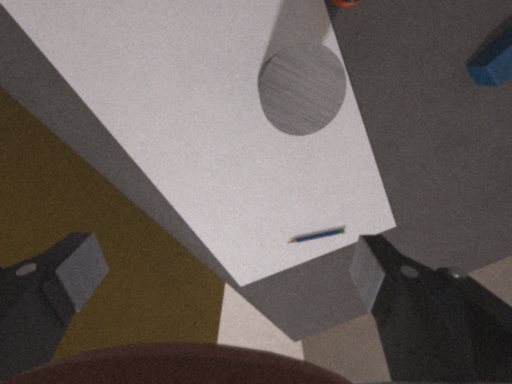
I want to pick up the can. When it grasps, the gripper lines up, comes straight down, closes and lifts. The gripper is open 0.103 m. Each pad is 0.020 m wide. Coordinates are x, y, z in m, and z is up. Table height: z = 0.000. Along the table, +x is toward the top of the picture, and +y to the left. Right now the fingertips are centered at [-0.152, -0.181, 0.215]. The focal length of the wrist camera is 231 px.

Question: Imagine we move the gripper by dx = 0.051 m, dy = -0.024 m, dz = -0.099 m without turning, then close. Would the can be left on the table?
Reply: No.
